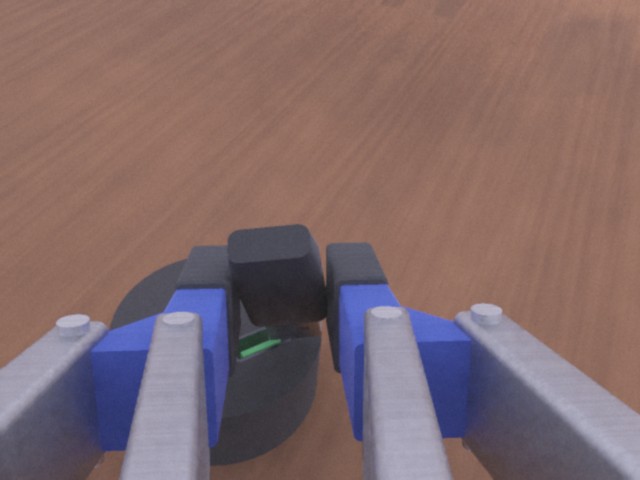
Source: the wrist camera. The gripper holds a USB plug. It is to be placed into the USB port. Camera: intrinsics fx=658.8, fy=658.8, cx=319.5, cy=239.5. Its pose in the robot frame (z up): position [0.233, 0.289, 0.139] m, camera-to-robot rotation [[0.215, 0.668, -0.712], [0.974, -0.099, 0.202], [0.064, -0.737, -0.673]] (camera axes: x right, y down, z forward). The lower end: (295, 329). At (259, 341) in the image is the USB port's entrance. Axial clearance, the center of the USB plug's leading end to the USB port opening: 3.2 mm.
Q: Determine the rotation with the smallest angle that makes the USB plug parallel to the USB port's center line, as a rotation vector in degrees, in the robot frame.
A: [-12, -16, 0]
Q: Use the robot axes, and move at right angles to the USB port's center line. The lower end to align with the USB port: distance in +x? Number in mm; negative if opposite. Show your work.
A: Move right ≈ -8.2 mm, along [0.19, 0.98, 0.00]
Move away from the camera ≈ -1.2 mm, along [-0.98, 0.19, 0.00]
x: -8.2 × 0.19 + -1.2 × -0.98 = -0.4 mm
Answer: -0.4
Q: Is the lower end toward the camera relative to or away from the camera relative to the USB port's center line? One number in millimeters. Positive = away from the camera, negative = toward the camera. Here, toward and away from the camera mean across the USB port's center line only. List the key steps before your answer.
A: Lower end at (295, 329), USB port at (259, 341)
Gap along the axis ≈ 3.2 mm
Pushed straight in, it lands at (294, 338)
Its miss has a component of 4.2 px away from the camera
Scale that way ≈ 3.42 px/mm
Offset = 4.2 / 3.42 = 1.2 mm
Answer: 1.2
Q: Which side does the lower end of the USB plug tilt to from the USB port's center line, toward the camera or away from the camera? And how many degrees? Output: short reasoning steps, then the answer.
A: Lower end at (295, 329)
30 mm back along its center line: (277, 270)
If it were straight, that would be at (301, 231)
The difference has a component of 33.2 px toward the camera
At about 3.56 px/mm, that's 33.2 / 3.56 = 9.3 mm
Its tail end leans asin(9.3 / 30) = 18° that way, so its lower end points away from the camera
Answer: away, 18°
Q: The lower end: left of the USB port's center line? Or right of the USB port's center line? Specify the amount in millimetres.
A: right, 8.2 mm
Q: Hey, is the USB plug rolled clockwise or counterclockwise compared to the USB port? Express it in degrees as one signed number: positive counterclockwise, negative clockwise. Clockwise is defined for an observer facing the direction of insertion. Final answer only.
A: -28
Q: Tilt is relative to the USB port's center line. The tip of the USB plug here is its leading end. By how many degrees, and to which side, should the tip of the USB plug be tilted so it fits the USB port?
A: 9° to the left
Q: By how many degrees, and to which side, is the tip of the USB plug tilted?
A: 9° to the right
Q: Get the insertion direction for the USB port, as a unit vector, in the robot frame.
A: [0.00, 0.00, -1.00]
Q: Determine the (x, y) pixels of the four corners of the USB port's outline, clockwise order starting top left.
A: (228, 343), (278, 323), (288, 339), (238, 360)
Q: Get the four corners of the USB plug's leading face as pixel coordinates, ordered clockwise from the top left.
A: (269, 322), (321, 317), (322, 336), (269, 340)
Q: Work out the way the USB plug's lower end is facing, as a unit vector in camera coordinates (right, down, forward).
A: [0.08, 0.49, 0.87]
